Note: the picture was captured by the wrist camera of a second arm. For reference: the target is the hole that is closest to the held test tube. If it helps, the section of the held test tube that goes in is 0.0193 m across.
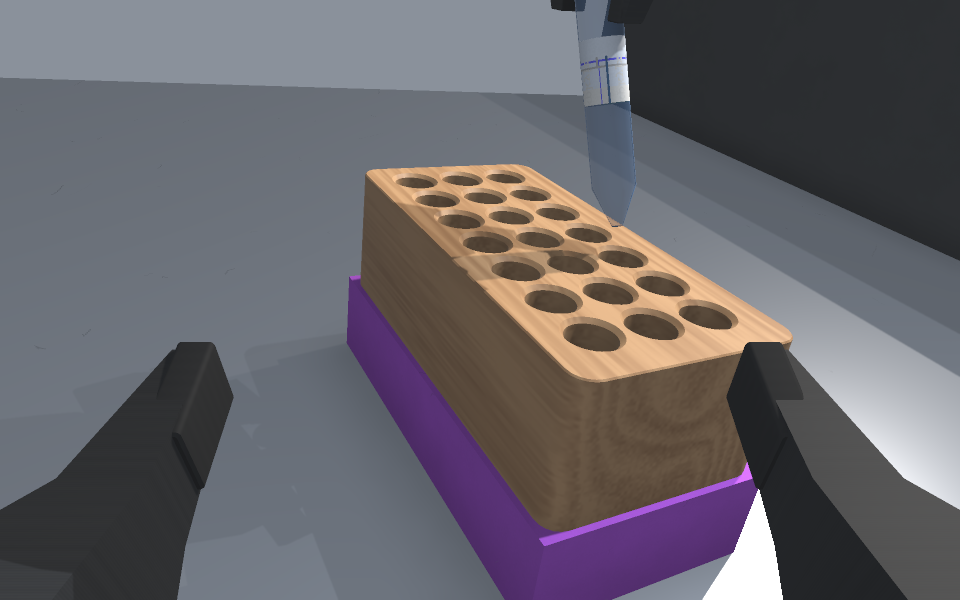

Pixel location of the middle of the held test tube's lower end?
[617, 226]
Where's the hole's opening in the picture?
[621, 256]
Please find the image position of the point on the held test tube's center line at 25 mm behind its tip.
[612, 169]
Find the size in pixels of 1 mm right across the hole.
2.3
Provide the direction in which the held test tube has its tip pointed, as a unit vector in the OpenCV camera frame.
[0.12, 0.97, 0.21]
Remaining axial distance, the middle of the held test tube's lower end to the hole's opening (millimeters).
12.4 mm
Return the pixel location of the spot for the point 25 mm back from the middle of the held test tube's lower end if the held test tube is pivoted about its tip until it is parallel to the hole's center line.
[629, 171]
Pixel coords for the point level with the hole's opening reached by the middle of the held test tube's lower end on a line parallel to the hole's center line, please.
[611, 251]
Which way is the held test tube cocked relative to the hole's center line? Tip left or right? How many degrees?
17° right
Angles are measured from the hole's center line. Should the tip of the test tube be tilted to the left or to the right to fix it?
The tip should be tilted to the left.
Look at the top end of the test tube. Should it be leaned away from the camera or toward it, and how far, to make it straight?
Toward the camera, 12 degrees
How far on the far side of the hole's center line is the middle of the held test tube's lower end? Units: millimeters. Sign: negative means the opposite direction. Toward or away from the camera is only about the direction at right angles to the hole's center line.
2.8
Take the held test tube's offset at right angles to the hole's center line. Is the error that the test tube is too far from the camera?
Yes
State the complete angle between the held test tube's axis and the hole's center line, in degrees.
21
